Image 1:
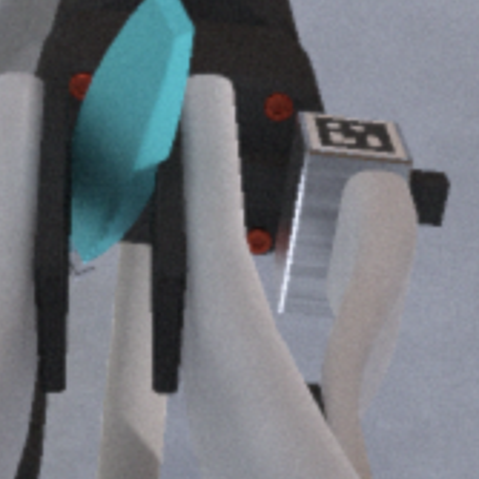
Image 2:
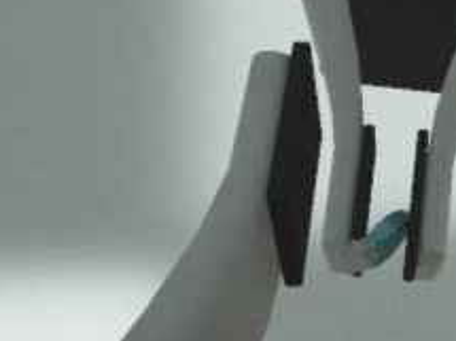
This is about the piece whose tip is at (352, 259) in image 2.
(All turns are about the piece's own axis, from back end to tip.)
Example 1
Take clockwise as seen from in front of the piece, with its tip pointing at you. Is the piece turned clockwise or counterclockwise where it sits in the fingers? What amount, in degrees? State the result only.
clockwise, 25.8°
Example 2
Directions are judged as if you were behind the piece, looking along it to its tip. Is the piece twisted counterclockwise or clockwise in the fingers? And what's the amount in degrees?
counterclockwise, 25.8°
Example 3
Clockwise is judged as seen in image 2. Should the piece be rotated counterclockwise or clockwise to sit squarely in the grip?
counterclockwise
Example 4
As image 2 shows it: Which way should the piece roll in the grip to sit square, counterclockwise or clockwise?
counterclockwise
